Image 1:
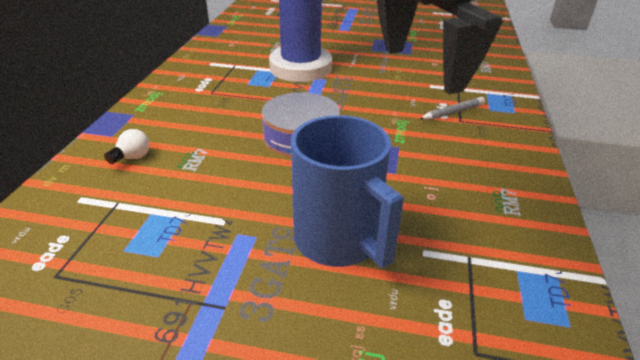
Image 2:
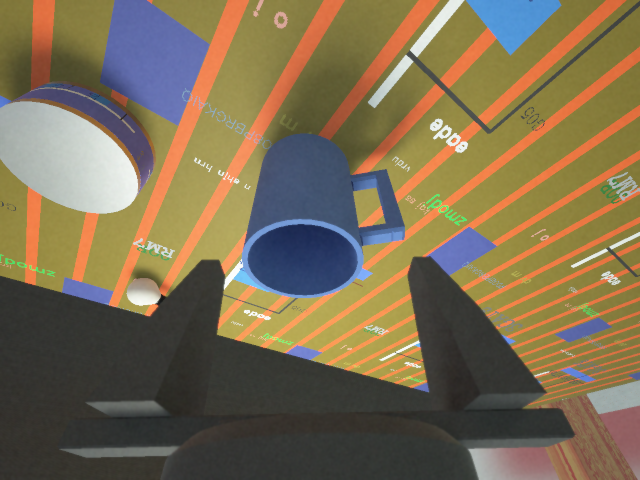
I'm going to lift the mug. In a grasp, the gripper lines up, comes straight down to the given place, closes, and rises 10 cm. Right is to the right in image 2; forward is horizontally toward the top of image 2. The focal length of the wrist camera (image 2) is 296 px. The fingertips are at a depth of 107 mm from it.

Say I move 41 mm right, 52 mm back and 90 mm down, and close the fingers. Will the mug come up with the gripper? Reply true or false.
true

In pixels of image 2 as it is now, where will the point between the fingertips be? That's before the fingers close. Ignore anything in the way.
(373, 214)

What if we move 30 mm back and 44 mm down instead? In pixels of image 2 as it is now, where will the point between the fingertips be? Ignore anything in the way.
(316, 238)

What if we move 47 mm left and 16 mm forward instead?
(169, 236)

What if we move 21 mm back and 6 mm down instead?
(317, 287)

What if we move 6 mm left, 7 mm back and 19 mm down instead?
(301, 241)
